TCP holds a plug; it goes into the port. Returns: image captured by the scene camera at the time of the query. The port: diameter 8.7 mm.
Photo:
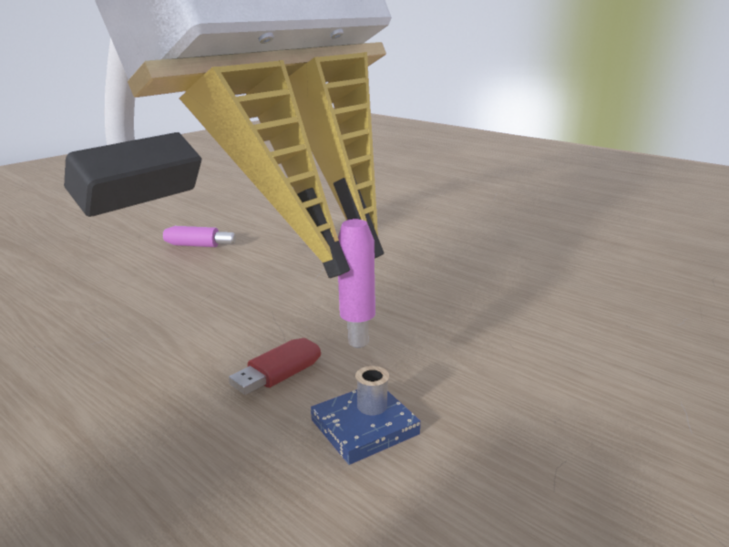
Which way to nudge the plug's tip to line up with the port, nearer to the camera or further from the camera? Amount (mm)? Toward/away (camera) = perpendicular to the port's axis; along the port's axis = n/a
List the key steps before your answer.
Tip at [358, 344], port at [372, 375]
Gap along the axis ≈ 11.9 mm
Pushed straight in, it lands at [359, 369]
Its miss has a component of 6.6 px further from the camera
Scale that way ≈ 1.39 px/mm
Offset = 6.6 / 1.39 = 4.7 mm
Final answer: nearer, 4.7 mm
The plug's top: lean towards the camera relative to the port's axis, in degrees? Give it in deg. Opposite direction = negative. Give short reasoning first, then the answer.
If it were straight, the plug would be seen about 58° from end-on
It's seen about 60° from end-on
Its top leans 60 - 58 = 2° further from the camera, so its tip points nearer to the camera
Final answer: -2
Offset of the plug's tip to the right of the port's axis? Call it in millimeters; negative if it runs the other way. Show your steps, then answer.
Tip at [358, 344], port at [372, 375]
Gap along the axis ≈ 11.9 mm
Pushed straight in, it lands at [359, 369]
Its miss has a component of 13.3 px to the left
Scale that way ≈ 2.44 px/mm
Offset = 13.3 / 2.44 = 5.5 mm
Final answer: -5.5
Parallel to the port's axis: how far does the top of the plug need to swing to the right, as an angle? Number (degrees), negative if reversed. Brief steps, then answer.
Tip at [358, 344]
50 mm back along its center line: [354, 227]
If it were straight, that would be at [357, 228]
The difference has a component of 3.0 px to the left
At about 2.7 px/mm, that's 3.0 / 2.7 = 1.1 mm
Its top leans asin(1.1 / 50) = 1° that way, so its tip points to the right
Final answer: 1
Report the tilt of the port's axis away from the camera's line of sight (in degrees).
55°
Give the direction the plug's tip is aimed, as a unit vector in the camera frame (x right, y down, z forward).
[0.03, 0.91, 0.40]
